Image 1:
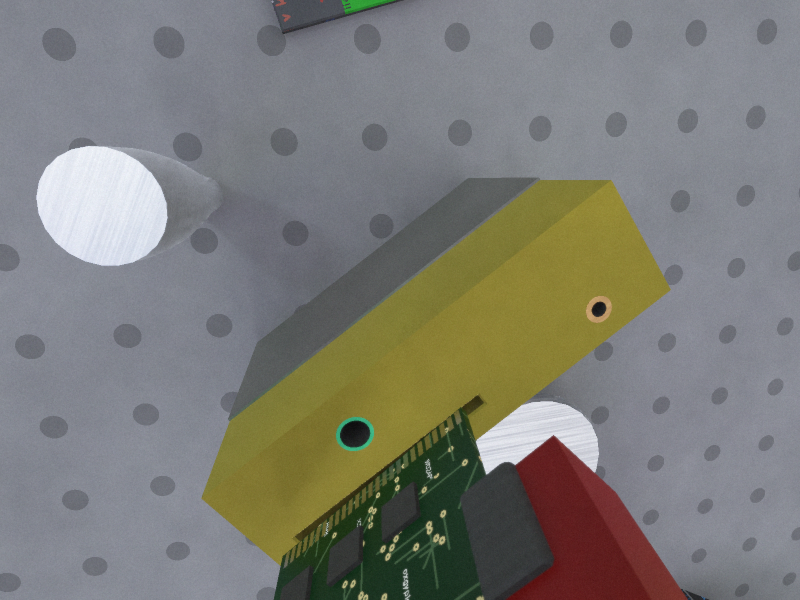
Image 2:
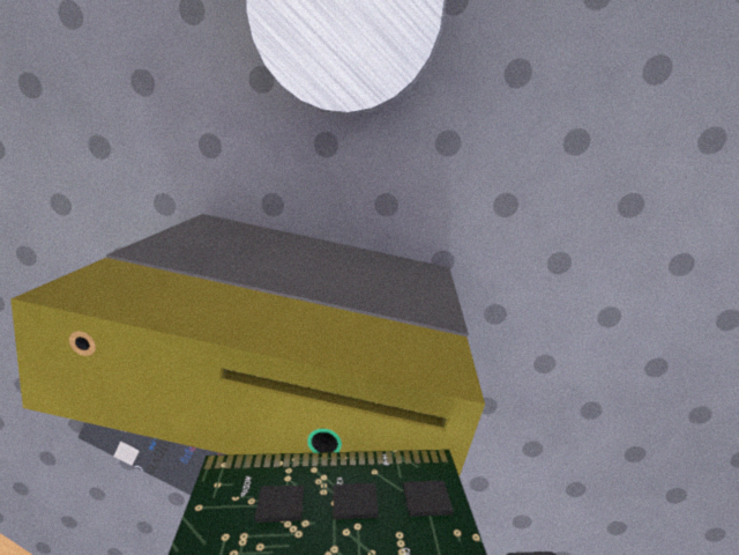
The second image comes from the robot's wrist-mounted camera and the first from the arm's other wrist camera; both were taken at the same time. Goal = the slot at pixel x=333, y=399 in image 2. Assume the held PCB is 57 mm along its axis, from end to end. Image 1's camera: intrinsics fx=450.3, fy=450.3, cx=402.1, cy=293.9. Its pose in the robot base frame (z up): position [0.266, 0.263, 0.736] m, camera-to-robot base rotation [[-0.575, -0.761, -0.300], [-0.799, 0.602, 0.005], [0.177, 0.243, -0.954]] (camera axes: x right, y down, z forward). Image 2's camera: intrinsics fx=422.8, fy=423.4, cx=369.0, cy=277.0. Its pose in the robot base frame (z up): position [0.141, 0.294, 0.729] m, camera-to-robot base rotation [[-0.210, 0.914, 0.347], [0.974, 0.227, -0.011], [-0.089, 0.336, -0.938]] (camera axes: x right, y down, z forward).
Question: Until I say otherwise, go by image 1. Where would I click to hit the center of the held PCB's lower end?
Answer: (369, 487)
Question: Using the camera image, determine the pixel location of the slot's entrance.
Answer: (389, 470)
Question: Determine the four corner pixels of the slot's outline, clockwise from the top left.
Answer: (294, 538), (478, 395), (484, 403), (302, 545)
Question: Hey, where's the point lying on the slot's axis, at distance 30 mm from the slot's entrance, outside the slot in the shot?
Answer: (416, 579)
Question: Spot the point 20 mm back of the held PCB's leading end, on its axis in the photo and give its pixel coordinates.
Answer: (368, 578)
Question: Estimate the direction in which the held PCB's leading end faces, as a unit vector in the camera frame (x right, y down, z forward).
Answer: [-0.06, -0.36, 0.93]
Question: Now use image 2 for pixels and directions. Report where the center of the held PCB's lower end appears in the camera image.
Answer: (330, 454)
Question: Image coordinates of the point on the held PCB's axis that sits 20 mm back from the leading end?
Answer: (330, 537)
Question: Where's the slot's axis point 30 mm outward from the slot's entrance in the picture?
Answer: (303, 505)
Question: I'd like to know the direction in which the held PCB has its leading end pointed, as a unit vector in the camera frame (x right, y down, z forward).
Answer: [-0.08, -0.34, 0.94]
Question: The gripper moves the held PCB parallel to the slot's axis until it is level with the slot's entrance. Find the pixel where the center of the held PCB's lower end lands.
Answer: (338, 424)
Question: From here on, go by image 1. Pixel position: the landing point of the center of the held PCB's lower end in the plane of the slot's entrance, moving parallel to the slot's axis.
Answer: (364, 458)
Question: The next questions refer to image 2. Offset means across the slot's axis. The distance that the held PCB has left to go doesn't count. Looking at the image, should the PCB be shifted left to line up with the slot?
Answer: Yes
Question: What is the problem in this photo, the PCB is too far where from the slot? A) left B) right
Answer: B
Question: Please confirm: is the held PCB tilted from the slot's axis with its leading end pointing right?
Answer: No
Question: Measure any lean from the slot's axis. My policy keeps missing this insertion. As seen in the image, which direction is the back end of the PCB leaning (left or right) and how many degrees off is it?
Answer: Right, 9 degrees
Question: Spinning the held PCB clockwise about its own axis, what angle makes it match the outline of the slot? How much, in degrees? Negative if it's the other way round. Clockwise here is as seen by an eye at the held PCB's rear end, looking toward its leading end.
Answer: +9
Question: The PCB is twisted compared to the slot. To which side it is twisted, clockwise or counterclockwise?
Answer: Counterclockwise
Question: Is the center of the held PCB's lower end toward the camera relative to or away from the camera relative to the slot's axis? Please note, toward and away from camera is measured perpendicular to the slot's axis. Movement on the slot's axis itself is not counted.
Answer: Away
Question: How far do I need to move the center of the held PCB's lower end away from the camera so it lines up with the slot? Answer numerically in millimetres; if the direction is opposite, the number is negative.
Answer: -7
